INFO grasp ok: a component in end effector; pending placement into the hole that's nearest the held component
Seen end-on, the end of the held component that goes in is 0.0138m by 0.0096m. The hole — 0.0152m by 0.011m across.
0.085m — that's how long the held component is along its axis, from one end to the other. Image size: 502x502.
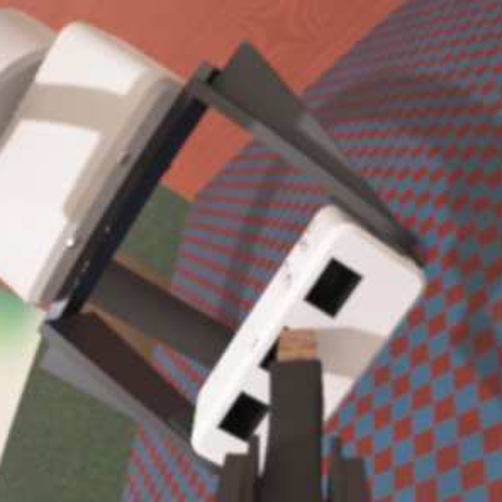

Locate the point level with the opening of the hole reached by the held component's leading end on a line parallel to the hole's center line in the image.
(297, 341)
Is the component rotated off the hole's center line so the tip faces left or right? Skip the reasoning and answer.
right
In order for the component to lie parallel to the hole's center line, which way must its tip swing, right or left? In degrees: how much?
left, 5.6°
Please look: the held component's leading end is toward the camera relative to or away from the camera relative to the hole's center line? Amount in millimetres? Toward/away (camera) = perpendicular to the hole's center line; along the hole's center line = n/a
toward, 3.7 mm
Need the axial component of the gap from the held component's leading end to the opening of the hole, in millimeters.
5.8 mm
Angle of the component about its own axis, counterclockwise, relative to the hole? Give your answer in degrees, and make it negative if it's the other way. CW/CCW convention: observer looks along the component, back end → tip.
+37.7
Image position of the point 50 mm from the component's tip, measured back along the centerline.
(295, 447)
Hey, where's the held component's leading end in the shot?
(298, 349)
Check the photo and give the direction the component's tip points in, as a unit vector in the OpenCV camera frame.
[0.02, -0.51, 0.86]
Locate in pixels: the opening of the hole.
(286, 355)
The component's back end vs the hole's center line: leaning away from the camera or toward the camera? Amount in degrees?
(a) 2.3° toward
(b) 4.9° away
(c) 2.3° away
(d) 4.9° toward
c
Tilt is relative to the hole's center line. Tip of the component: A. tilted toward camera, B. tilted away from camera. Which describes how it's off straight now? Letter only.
A
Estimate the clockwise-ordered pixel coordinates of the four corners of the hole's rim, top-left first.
(285, 326), (315, 344), (288, 383), (257, 366)
